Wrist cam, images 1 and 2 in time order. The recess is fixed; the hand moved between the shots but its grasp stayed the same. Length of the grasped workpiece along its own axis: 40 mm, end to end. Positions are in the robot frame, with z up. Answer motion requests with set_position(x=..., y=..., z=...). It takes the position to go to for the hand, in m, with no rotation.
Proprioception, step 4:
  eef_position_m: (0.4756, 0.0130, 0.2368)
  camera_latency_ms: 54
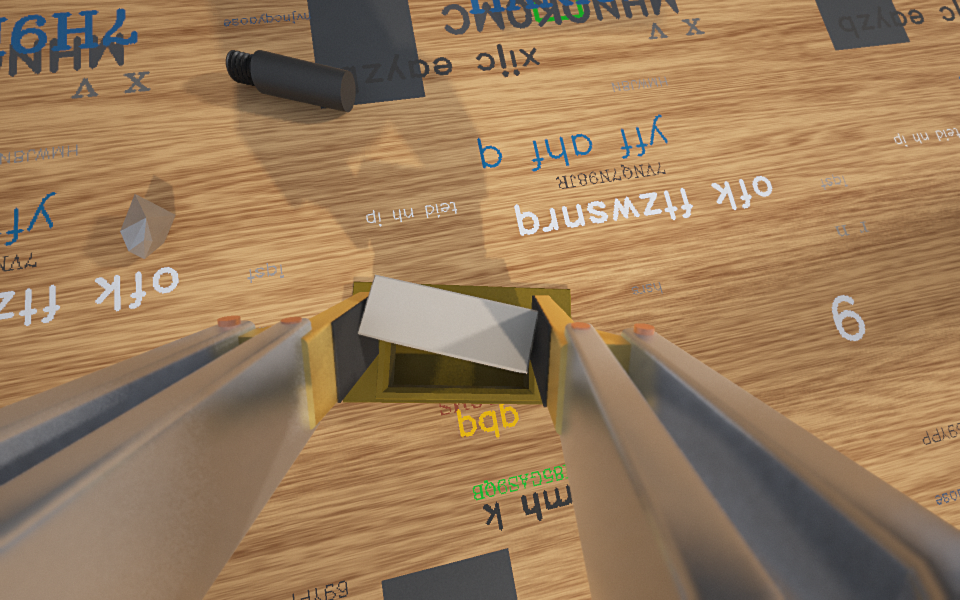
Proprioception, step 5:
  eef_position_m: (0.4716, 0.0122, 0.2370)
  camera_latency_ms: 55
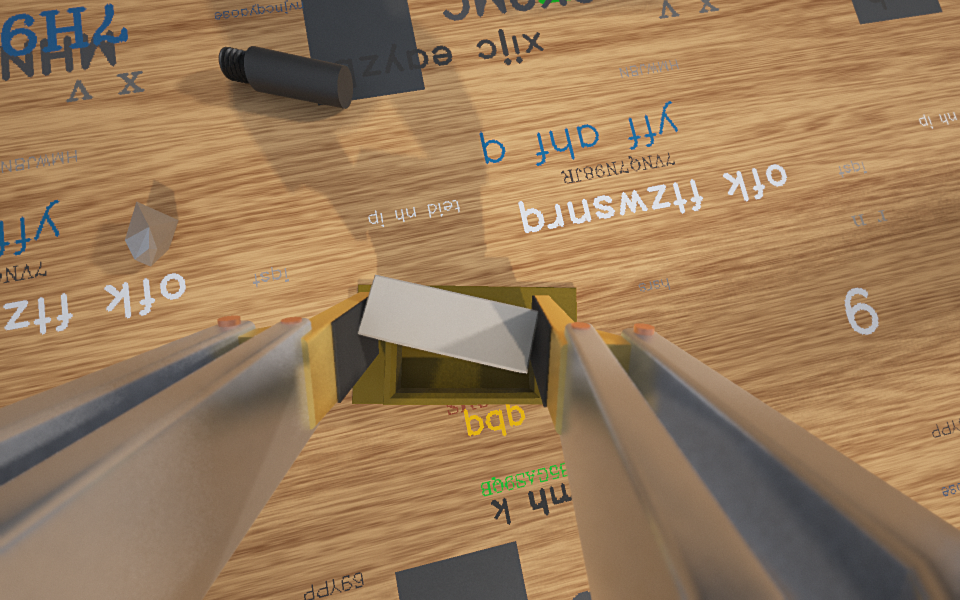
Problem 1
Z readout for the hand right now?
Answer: 0.2370

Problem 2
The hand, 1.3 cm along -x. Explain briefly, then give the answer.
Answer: Now at (0.4716, 0.0122, 0.2370)
Move by (-0.0130, 0.0000, 0.0000)
x: 0.4716 - 0.0130 = 0.4586
y: 0.0122 + 0.0000 = 0.0122
z: 0.2370 + 0.0000 = 0.2370
Final answer: set_position(x=0.4586, y=0.0122, z=0.2370)

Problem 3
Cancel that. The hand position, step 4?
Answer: (0.4756, 0.0130, 0.2368)
